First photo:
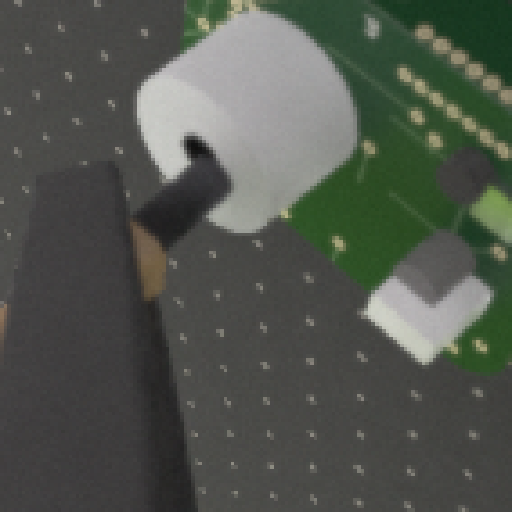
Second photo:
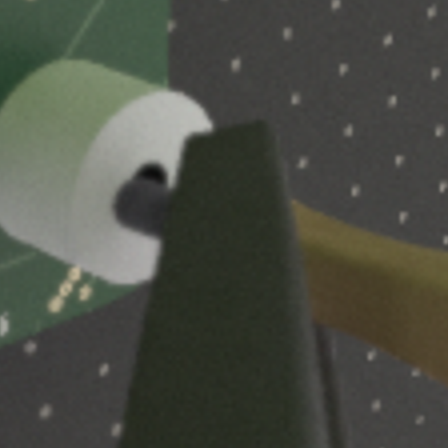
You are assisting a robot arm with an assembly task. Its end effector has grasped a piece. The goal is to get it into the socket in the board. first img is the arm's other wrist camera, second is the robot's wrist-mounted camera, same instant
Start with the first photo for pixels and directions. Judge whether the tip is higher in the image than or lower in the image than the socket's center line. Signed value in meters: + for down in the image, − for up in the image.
0.0020
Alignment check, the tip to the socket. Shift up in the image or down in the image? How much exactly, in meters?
Up, 0.0020 m
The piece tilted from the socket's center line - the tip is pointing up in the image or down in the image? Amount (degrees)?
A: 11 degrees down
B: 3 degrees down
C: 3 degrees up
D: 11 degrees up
C
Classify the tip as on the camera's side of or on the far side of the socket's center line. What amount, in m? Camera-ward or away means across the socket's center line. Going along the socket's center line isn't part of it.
Camera's side, 0.0012 m
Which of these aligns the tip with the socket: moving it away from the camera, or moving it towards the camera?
Away
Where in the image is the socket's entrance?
[201, 156]
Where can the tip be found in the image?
[215, 174]
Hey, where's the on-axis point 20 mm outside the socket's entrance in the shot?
[32, 285]
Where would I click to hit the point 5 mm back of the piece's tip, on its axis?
[176, 209]
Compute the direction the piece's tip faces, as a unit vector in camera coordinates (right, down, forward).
[0.71, -0.62, 0.34]
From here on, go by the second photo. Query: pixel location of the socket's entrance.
[147, 189]
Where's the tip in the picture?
[132, 202]
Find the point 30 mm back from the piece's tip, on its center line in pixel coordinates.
[415, 303]
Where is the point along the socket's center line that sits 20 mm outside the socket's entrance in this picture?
[331, 264]
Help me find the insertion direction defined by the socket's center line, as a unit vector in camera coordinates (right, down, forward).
[-0.73, -0.29, 0.62]
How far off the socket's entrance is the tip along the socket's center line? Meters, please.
0.0007 m
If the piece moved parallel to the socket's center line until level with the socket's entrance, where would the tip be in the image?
[126, 200]
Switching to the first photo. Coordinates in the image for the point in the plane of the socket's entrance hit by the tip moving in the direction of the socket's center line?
[221, 170]
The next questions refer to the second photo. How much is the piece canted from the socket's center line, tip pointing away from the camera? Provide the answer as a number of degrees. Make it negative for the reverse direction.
4
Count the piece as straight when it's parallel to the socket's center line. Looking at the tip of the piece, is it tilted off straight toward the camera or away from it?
Away
